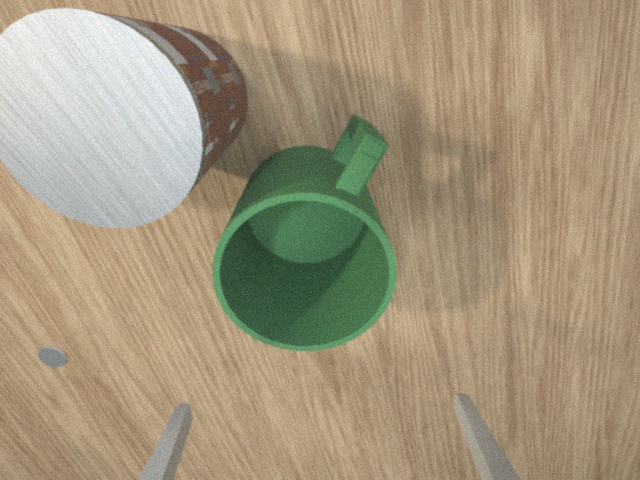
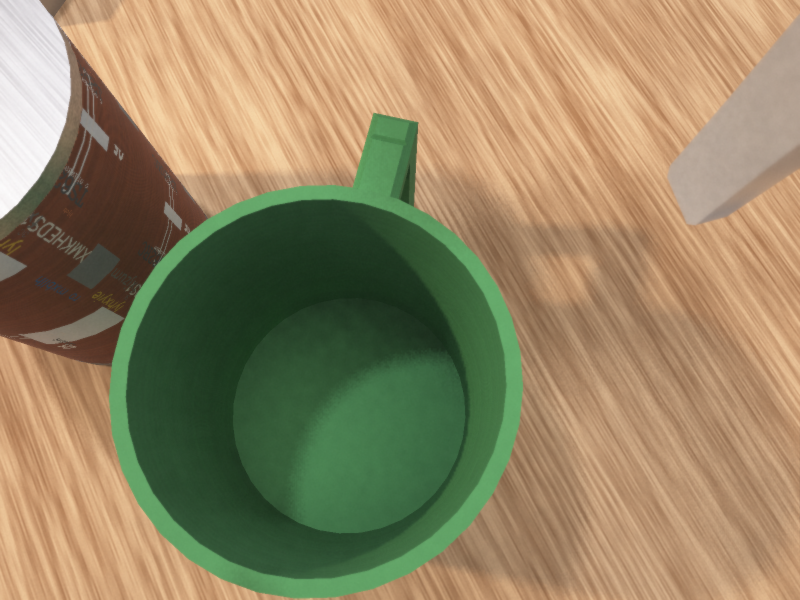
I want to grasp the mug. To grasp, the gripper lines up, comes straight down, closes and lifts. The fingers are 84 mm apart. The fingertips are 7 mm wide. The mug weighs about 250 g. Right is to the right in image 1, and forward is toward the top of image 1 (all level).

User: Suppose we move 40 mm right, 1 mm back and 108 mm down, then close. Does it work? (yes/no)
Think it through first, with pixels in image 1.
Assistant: Open fingertips: (315, 253) and (462, 248)
Their height above the table: 54 mm
Way in: clear.
The fingers overlap it by 38 mm from their tips.
Width at the pads: 4 mm
Once gripped, the pads press on it head-on.
Weight: about 250 g
Center of mass: (310, 224), 40 mm horizontally from the middle of where it's gripped
The pads can hold that.
Answer: yes
